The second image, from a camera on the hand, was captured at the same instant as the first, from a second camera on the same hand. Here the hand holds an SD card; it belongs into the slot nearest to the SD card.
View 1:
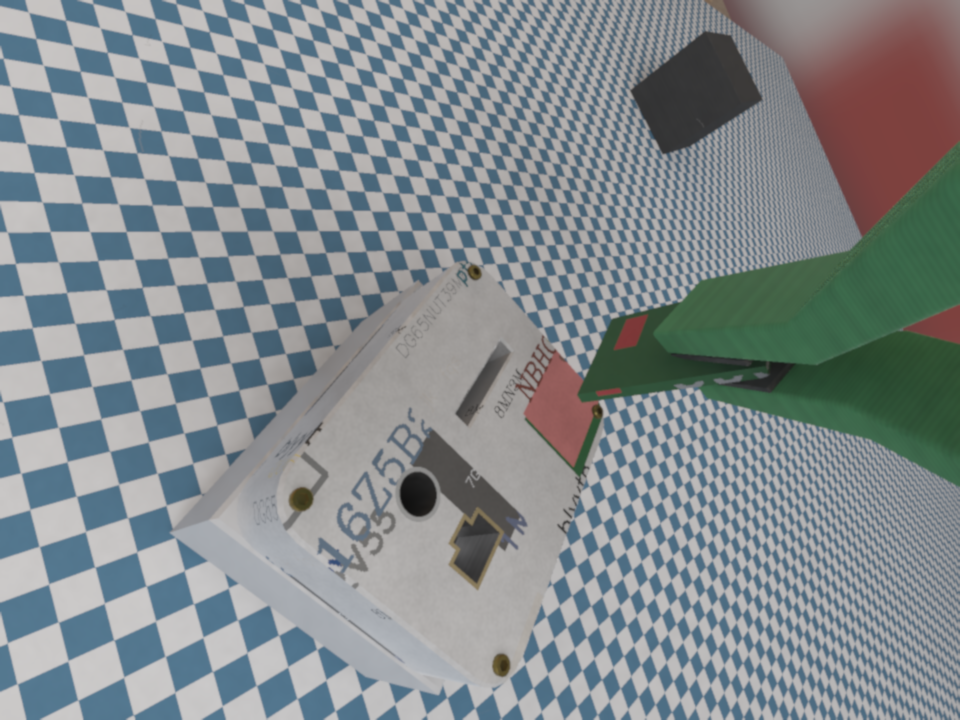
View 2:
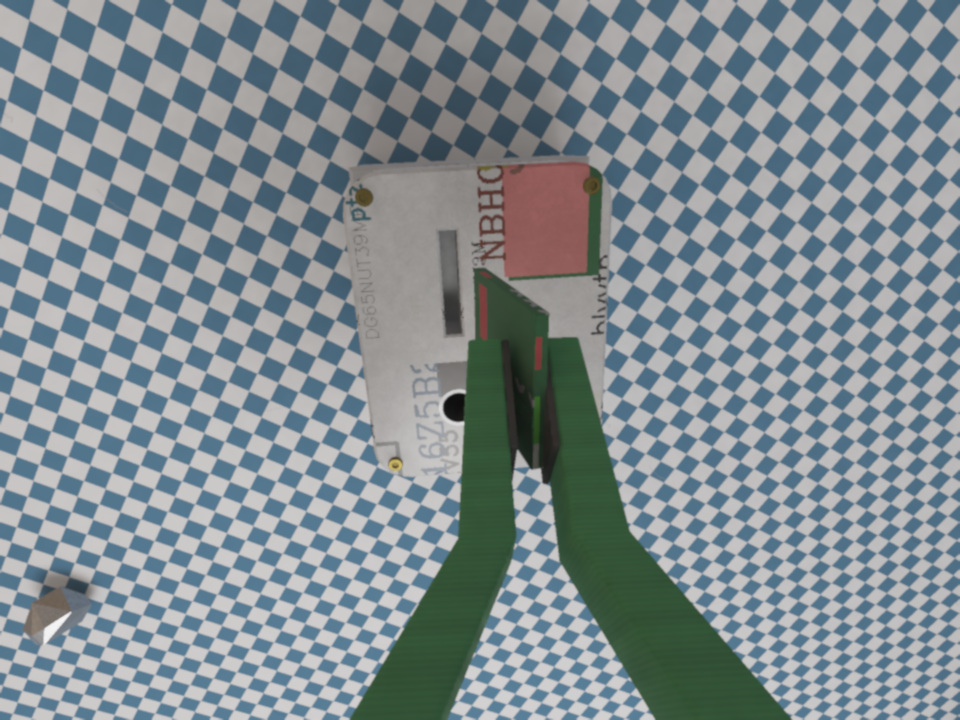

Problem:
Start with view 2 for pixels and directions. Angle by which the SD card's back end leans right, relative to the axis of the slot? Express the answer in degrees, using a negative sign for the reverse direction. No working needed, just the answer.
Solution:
10.2
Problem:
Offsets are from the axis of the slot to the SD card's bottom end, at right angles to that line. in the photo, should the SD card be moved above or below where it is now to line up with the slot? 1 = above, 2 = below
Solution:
1
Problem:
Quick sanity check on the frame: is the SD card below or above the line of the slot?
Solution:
Below
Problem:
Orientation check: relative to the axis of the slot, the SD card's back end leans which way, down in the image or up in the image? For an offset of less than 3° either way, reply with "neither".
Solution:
neither
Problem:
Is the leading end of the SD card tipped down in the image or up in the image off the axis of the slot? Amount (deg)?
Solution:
Down, 0.2°
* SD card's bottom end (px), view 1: (597, 357)
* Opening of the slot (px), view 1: (486, 380)
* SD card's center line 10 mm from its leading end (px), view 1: (644, 348)
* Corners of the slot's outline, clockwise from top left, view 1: (501, 339), (512, 351), (469, 425), (456, 413)
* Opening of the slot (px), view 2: (451, 284)
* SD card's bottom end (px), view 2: (479, 328)
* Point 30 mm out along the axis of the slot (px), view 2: (457, 320)
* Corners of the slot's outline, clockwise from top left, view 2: (438, 231), (456, 230), (462, 334), (445, 335)
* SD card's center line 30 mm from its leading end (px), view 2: (535, 390)
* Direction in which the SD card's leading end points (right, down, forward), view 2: [-0.26, -0.35, 0.90]
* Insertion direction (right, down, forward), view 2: [-0.09, -0.36, 0.93]
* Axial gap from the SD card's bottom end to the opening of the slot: 30.9 mm
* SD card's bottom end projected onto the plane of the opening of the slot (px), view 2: (468, 290)
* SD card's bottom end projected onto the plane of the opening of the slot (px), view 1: (495, 397)
